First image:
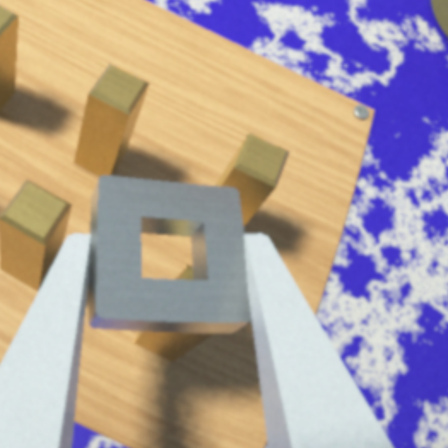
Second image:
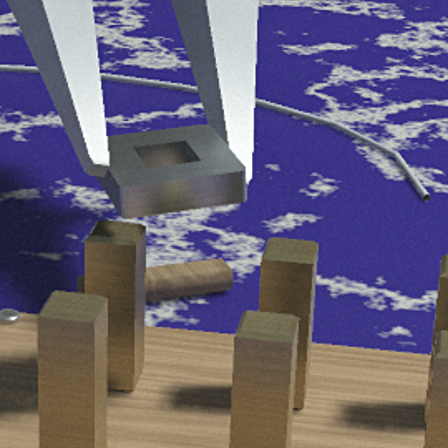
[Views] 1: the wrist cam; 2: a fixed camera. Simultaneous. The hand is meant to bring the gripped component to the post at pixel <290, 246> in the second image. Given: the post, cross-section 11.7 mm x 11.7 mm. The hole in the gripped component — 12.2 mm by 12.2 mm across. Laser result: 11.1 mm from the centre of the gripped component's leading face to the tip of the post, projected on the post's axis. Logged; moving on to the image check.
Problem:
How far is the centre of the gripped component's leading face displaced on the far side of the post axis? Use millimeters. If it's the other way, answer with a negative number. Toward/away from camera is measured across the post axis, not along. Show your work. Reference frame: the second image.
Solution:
The second image: lower end at x=168, y=185, post at x=290, y=246
The first image: lower end at x=162, y=263, post at x=35, y=209
Let g be the gap along the axis, d the offset away from the second image's camera, and s the offset to the right in the second image
s ≈ -27.9 mm
In the second image it looks 11.9 mm out along the axis: 0.92 g + 0.39 d + 0.02 s = 11.9
In the first image it looks -8.3 mm out along the axis: 0.4 g - 0.87 d + 0.29 s = -8.3
Solving: g = 11.2 mm, d = 5.4 mm
Answer: 5.4

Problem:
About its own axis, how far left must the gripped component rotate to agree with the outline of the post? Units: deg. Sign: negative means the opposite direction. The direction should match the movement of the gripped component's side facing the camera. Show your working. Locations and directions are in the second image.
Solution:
Across its lower end, its midline runs from x=106, y=194 to x=228, y=177
Matched to the post, that would run from x=105, y=182 to x=231, y=189
So it's rolled about 27° right
Answer: 27

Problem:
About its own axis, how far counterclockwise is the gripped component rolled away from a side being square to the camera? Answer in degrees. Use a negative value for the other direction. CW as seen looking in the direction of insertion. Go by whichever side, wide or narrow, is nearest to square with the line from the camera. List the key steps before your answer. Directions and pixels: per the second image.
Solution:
Across its lower end, its midline runs from x=106, y=194 to x=228, y=177
Square to the camera, that would run from x=104, y=187 to x=231, y=184
So it's rolled about 15° counterclockwise
Answer: 15

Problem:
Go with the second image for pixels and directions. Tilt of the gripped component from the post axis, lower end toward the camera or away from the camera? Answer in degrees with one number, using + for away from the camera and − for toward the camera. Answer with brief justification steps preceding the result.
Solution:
If it were straight, the gripped component would be seen about 69° from end-on
It's seen about 66° from end-on
Its rear end leans 69 - 66 = 3° toward the camera, so its lower end points away from the camera
Answer: 3
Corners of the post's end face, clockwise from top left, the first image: x=28, y=182, x=66, y=203, x=43, y=237, x=5, y=215
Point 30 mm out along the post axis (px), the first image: x=43, y=141
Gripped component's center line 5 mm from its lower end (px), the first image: x=170, y=253
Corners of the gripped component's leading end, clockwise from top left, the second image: x=90, y=169, x=209, y=154, x=248, y=202, x=122, y=220
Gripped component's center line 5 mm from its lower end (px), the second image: x=167, y=165
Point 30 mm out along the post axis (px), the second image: x=298, y=119
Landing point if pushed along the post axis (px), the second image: x=167, y=231
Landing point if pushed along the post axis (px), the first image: x=150, y=279
